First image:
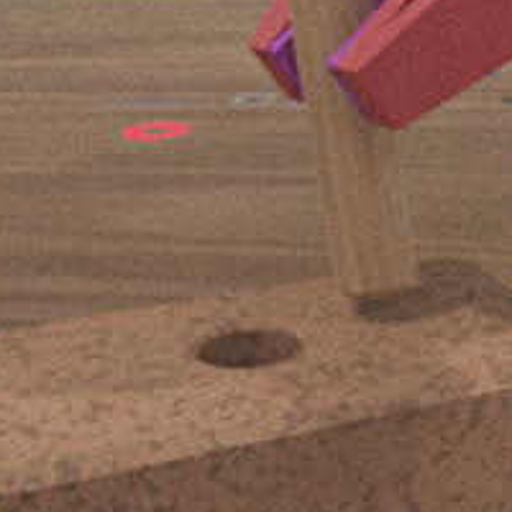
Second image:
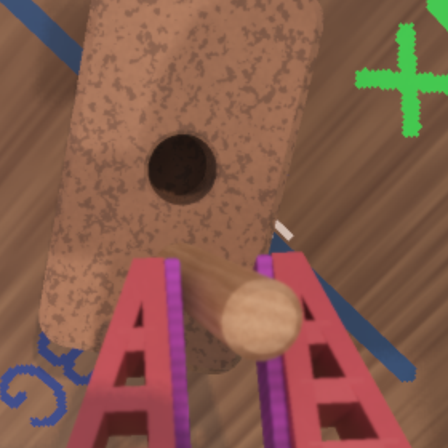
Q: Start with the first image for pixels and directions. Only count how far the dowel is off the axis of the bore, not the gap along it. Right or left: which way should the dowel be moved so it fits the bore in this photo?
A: left

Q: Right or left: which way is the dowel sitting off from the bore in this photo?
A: right

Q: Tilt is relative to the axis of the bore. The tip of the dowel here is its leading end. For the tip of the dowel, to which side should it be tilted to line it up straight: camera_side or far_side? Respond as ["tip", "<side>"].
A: ["tip", "far_side"]

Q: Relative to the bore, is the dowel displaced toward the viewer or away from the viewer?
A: Away from the viewer

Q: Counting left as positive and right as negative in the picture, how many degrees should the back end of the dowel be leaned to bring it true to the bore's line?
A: -6°

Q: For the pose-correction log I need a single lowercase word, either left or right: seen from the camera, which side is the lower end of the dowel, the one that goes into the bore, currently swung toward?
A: right

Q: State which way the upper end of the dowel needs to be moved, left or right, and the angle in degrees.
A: Right, 6 degrees
